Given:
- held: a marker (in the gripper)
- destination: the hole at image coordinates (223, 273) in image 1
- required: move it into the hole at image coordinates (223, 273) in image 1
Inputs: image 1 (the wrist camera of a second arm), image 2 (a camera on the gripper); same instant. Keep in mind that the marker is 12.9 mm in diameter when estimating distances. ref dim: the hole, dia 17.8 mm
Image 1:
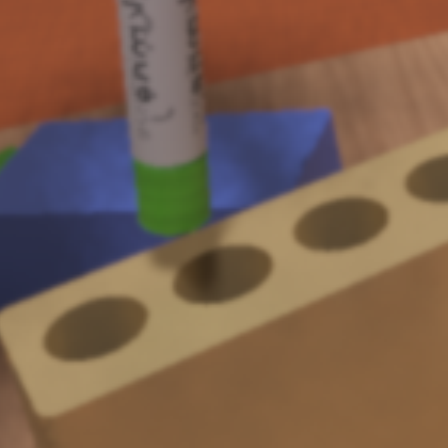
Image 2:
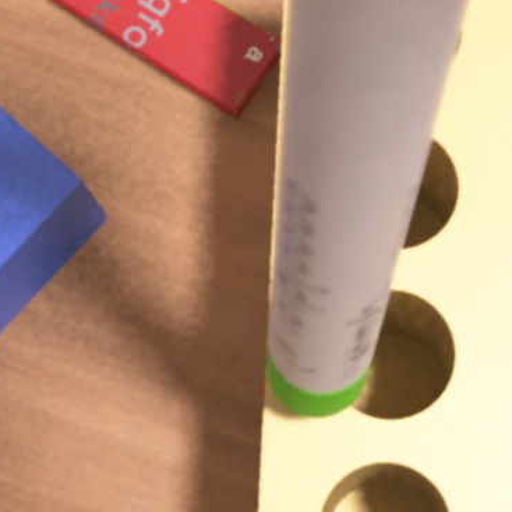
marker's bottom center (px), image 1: (175, 219)
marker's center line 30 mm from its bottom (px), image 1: (162, 66)
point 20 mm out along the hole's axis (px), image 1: (198, 175)
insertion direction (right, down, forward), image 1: [0.15, 0.91, 0.39]
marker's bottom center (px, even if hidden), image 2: (316, 371)
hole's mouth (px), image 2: (390, 354)
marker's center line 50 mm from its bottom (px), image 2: (336, 248)
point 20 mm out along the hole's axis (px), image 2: (391, 332)
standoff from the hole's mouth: 8 mm
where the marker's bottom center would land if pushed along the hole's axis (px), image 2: (319, 378)
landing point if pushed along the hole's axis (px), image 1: (185, 257)
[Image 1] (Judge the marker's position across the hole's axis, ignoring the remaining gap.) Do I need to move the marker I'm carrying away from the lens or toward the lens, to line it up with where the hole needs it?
I need to move it toward the lens.
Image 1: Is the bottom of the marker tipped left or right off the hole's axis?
left
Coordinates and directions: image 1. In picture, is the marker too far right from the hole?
No
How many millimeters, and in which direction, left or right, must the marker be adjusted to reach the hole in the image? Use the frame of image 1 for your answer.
6 mm, right
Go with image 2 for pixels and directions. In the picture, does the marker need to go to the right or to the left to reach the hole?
It needs to go to the right.
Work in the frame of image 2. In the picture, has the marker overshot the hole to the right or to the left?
It has overshot to the left.
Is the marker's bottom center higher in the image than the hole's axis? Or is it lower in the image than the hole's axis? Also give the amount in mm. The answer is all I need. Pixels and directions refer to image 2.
lower, 3 mm
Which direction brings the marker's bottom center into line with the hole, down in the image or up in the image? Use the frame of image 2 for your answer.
up
